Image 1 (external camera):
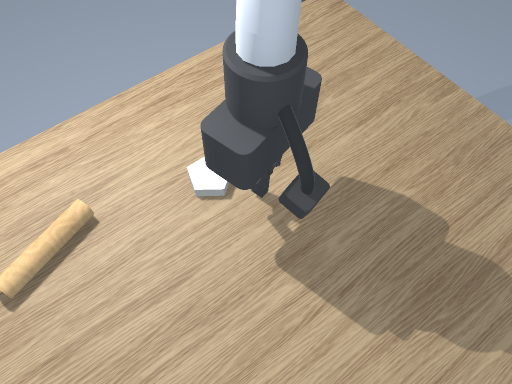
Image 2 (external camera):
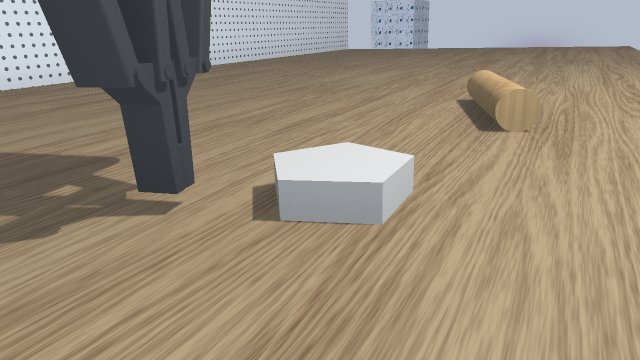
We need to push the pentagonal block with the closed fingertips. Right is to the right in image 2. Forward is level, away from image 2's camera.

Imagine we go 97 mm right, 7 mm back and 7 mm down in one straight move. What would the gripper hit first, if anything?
The pentagonal block
